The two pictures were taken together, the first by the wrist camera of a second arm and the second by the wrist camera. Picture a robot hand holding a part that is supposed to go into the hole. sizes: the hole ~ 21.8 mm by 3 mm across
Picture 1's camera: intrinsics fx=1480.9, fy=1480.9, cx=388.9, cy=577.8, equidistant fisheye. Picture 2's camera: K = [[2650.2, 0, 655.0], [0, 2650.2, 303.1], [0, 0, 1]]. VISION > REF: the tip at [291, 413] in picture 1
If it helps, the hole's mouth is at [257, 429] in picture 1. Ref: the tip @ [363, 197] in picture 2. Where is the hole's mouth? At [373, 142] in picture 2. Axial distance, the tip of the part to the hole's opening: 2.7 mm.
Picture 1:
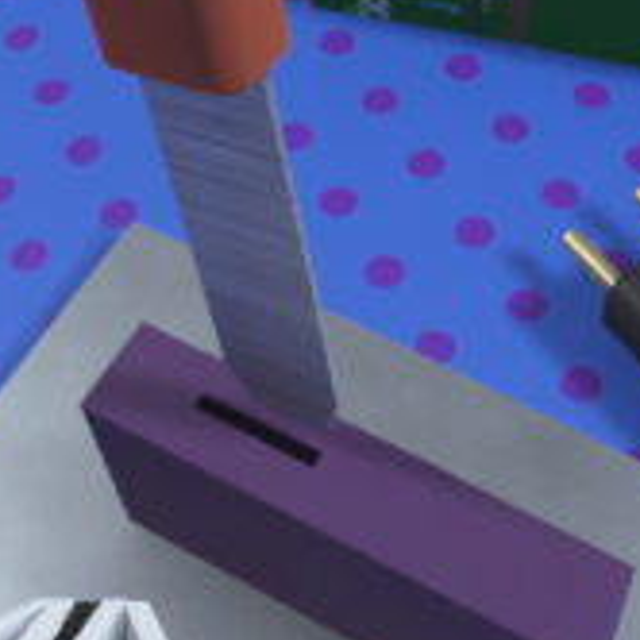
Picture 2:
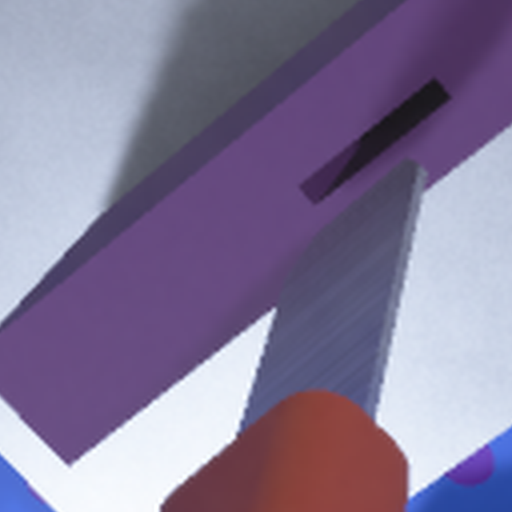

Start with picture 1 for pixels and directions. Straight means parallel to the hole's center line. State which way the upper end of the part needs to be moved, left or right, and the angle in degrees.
Right, 3 degrees

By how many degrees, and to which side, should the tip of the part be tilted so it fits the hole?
3° to the left

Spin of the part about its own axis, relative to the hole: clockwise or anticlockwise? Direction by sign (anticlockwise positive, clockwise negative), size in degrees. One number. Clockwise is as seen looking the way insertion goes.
0

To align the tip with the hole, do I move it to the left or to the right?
Left

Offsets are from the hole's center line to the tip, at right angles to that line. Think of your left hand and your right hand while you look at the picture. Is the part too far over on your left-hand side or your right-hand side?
It's too far over on the right-hand side.

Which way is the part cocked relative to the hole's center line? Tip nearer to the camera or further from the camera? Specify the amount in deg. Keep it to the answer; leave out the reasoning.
10° nearer

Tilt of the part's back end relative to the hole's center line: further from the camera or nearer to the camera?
Further
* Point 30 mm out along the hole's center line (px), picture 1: [233, 322]
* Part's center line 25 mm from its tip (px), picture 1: [261, 301]
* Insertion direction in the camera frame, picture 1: [0.03, 0.39, 0.92]
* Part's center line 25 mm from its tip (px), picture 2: [338, 290]
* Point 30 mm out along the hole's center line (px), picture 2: [290, 255]
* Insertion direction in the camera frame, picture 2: [0.19, -0.43, 0.88]
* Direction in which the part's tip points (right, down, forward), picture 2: [0.00, -0.42, 0.91]
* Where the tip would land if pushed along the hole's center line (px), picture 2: [370, 187]
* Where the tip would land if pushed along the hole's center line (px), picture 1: [293, 422]

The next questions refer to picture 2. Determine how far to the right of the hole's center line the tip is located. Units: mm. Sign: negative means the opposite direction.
-1

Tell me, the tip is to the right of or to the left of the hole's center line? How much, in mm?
1 mm left
